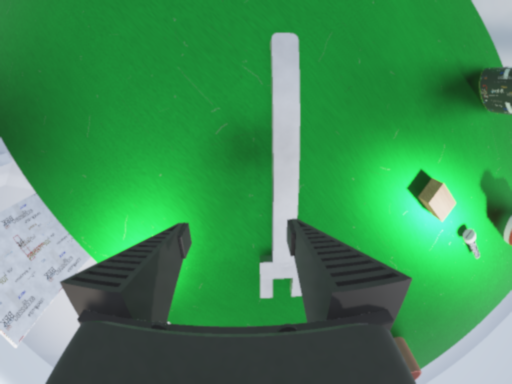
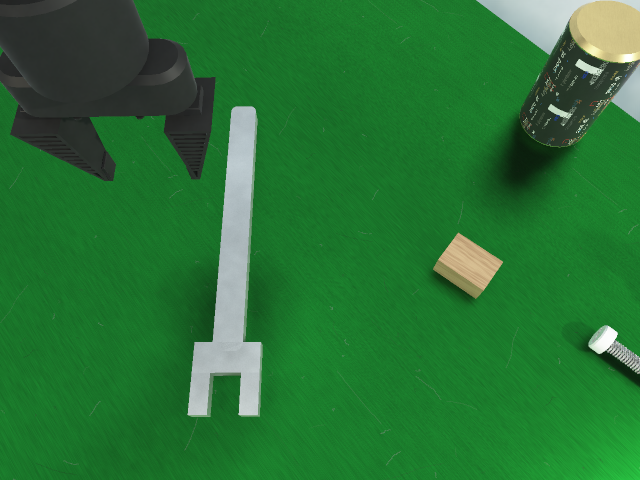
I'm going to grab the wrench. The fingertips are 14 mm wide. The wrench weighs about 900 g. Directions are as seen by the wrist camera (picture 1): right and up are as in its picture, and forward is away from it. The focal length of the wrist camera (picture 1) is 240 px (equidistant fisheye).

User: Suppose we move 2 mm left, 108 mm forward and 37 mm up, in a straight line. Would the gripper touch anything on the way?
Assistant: Yes
